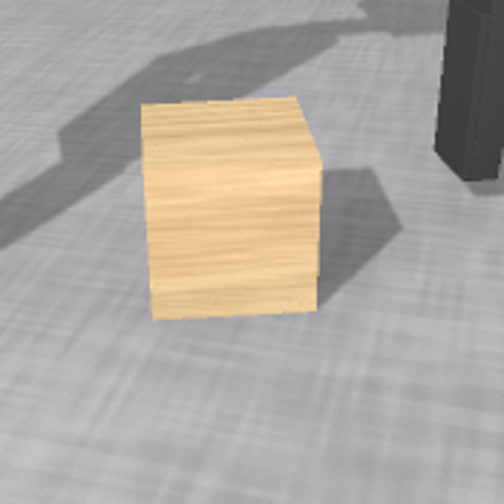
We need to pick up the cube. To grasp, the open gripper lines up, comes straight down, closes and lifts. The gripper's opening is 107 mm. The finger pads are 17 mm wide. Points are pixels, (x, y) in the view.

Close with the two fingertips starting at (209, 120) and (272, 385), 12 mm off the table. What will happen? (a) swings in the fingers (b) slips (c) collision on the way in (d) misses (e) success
e
